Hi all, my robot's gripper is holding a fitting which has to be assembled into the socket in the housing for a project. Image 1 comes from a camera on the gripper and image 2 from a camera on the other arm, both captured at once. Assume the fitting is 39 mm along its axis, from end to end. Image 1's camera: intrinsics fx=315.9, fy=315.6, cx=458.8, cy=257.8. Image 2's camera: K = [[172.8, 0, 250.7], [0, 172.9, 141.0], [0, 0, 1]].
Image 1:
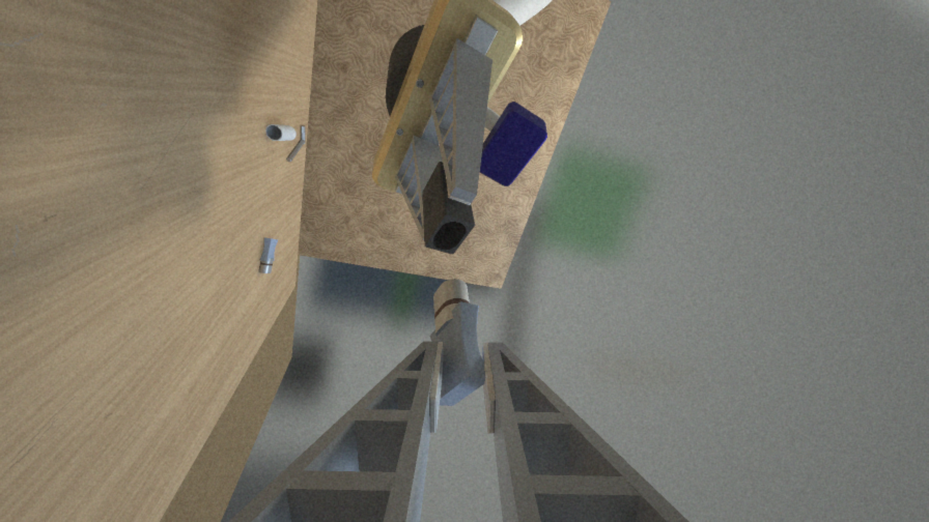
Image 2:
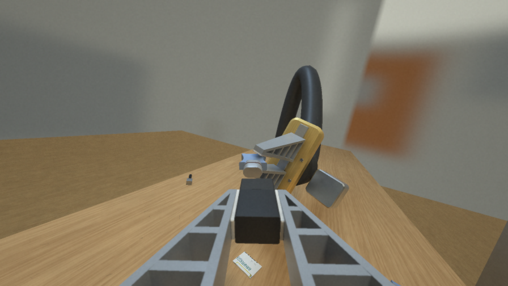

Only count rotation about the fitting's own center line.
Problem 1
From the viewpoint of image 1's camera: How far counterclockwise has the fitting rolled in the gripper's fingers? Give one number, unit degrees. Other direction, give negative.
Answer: -28
